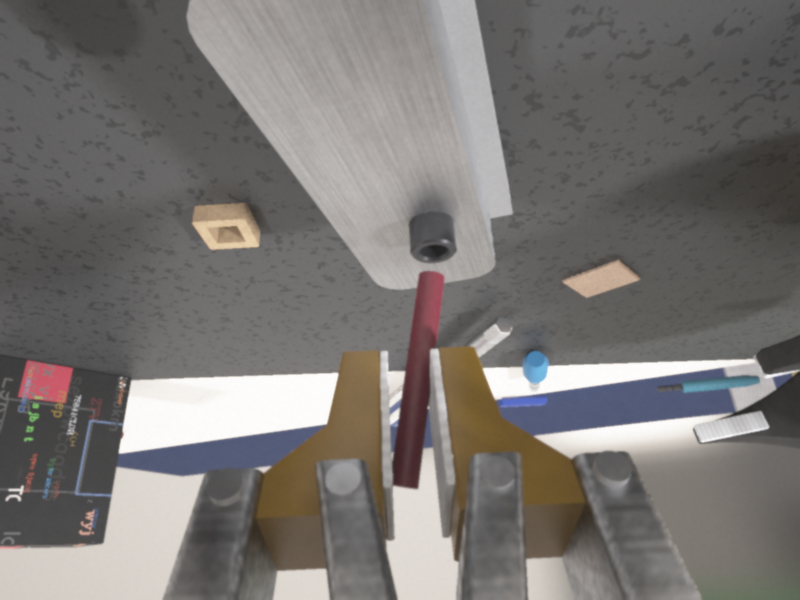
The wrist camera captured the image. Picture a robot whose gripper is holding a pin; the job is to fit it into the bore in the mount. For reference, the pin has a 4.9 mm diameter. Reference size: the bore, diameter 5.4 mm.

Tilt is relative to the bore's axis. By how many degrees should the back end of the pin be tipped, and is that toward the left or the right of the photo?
11°, toward the right.
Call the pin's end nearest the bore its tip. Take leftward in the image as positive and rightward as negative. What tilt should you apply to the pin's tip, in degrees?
11°
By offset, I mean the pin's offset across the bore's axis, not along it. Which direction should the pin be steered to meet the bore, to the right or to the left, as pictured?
It should be steered to the right.
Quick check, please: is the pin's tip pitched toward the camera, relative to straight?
Yes
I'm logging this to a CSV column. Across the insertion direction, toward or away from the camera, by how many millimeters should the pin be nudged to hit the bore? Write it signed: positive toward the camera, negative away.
-2.7
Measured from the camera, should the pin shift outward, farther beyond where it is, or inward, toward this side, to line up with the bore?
Outward
